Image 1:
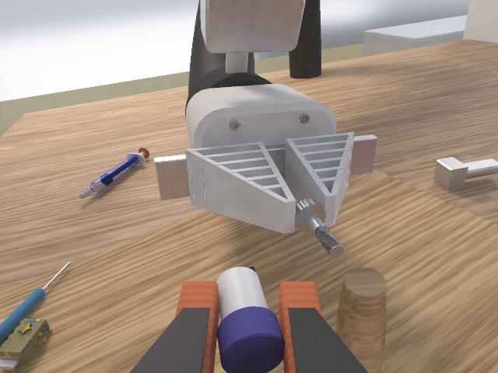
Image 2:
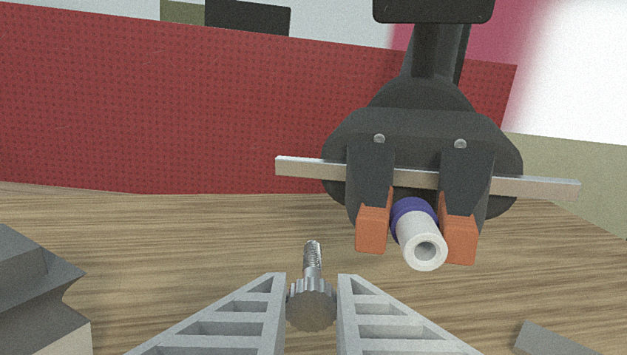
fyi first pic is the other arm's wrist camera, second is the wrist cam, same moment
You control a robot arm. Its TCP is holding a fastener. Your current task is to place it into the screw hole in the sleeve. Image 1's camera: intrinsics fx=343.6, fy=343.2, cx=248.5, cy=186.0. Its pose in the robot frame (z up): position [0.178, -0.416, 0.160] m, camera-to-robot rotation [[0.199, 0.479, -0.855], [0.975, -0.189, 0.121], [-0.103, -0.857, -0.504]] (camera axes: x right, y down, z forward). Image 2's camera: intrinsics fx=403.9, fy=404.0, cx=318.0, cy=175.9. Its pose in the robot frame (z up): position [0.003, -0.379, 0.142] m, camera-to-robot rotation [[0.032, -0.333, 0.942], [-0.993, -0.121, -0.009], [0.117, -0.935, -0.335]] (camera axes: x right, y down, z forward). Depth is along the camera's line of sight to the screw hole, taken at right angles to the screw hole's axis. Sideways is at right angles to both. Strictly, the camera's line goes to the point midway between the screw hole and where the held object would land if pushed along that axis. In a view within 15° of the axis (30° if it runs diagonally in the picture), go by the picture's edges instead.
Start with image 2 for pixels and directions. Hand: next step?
Tilt the fastener's tail end 4 deg towards the camera, pivoting on its leading end. Move the fastener 31 mm right and 10 mm away from the camera. Then guide it straight in.
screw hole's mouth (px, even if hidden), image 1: (237,282)
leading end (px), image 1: (337,252)
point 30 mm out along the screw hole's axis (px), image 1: (223,223)
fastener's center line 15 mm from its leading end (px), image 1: (317,227)
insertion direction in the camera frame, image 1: [0.20, 0.48, -0.85]
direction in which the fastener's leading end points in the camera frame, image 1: [0.23, 0.42, -0.88]
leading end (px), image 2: (312,247)
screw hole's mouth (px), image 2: (425,253)
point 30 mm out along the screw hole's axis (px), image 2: (456,323)
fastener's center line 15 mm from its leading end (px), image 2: (311,281)
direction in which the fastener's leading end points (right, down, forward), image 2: [0.00, -0.39, 0.92]
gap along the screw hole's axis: 3 mm
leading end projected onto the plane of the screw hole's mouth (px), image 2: (313,241)
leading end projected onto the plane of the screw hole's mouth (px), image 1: (342,259)
